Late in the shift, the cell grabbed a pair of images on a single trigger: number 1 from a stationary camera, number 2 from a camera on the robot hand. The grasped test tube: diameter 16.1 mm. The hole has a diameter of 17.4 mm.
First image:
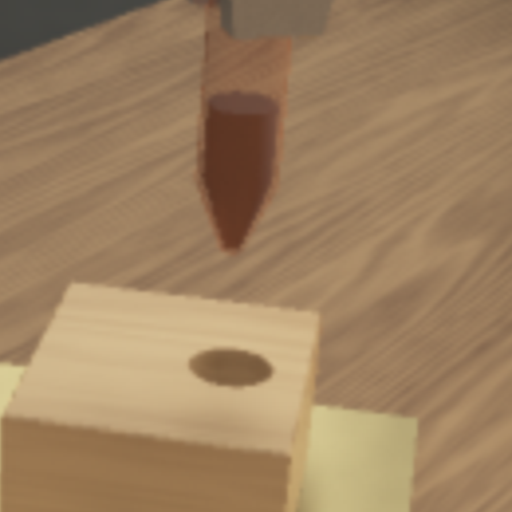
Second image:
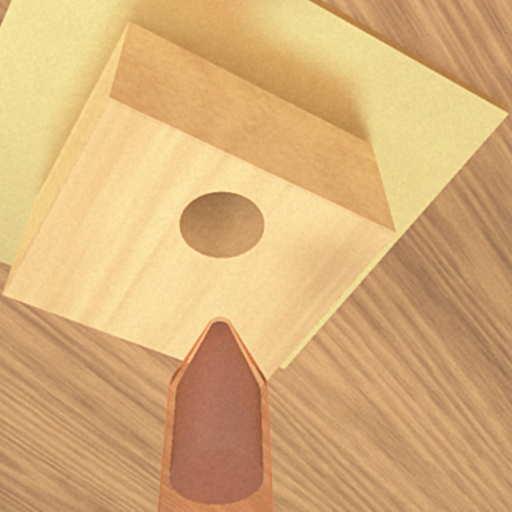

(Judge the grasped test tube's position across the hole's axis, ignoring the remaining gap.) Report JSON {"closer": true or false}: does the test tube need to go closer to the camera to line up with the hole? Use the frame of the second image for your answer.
{"closer": true}
